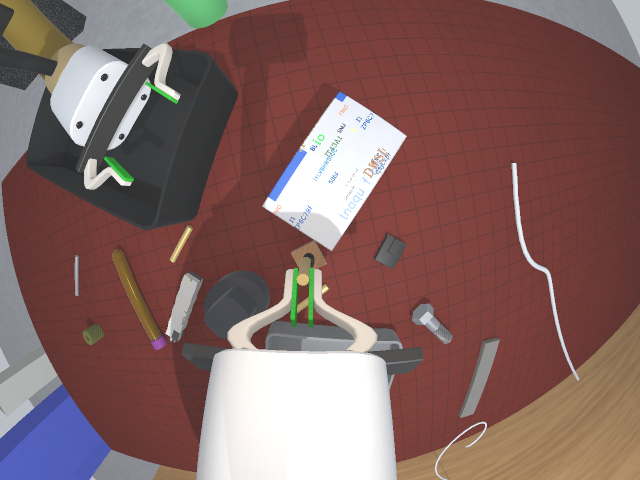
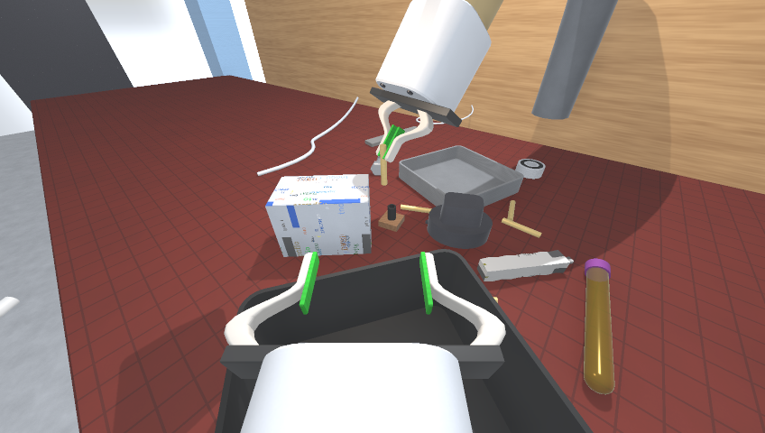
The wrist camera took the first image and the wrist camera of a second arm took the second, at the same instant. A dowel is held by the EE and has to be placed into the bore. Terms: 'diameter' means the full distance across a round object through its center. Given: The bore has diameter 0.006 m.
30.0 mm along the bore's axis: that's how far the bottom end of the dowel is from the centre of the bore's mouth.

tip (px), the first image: (306, 261)
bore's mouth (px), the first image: (308, 263)
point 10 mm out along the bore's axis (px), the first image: (307, 267)
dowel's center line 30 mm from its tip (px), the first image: (303, 274)
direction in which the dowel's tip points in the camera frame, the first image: [0.00, -0.11, 0.99]
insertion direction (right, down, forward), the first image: [0.00, -0.14, 0.99]
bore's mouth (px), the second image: (391, 206)
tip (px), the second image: (384, 183)
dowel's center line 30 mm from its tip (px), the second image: (383, 154)
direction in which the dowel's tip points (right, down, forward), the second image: [0.03, 0.78, 0.62]
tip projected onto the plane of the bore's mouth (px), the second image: (384, 209)
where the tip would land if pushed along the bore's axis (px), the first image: (308, 251)
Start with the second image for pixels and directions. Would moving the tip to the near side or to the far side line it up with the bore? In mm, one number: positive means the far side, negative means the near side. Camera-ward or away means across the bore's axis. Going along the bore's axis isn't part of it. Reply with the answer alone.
5.7
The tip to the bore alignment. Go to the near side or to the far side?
far side
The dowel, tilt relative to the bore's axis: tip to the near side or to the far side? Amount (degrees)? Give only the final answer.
far side, 1 deg
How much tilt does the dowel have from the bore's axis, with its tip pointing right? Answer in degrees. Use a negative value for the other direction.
1
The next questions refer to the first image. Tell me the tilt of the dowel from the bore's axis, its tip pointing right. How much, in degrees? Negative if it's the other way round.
0
